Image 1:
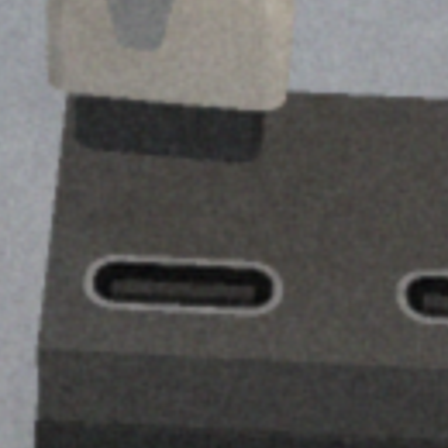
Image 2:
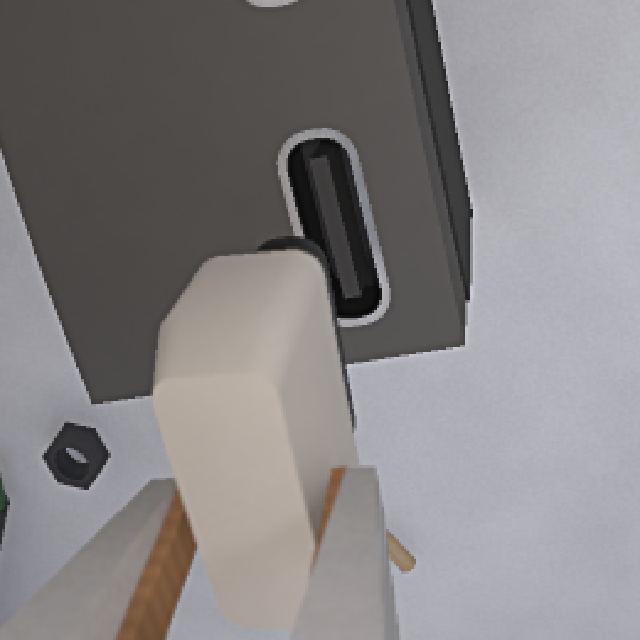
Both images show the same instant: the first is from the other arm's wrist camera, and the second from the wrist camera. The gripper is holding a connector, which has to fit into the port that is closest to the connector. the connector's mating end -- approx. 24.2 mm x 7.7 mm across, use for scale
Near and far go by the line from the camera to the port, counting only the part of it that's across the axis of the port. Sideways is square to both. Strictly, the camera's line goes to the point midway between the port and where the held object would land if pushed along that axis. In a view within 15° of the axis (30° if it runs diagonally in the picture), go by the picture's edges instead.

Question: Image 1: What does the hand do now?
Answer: Twist the connector 5° anticlockwise, as seen from its rear end. Move the connector 2.7 mm to the right. Then push it straight in.
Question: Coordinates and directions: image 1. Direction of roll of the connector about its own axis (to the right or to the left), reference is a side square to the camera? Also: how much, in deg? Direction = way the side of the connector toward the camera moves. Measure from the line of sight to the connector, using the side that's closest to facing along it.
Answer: Left, 7°
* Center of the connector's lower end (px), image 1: [168, 138]
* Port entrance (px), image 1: [183, 284]
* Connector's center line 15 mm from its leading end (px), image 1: [170, 45]
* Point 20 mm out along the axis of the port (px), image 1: [188, 175]
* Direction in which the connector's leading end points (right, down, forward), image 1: [-0.01, 0.73, 0.69]
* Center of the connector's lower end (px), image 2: [306, 345]
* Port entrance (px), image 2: [334, 231]
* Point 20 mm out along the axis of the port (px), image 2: [308, 296]
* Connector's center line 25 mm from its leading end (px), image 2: [253, 493]
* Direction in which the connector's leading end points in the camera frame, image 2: [-0.03, -0.42, 0.91]
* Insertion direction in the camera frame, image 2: [-0.05, -0.41, 0.91]
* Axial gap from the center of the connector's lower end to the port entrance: 26.2 mm
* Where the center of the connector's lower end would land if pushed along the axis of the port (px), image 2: [340, 251]
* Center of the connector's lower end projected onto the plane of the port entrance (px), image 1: [163, 284]
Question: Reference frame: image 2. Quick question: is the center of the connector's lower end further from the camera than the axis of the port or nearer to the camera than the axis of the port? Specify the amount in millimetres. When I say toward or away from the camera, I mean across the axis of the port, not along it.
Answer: Further, 2.3 mm
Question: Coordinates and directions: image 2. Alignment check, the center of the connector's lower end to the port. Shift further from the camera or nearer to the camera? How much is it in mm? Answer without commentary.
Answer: Nearer, 2.3 mm
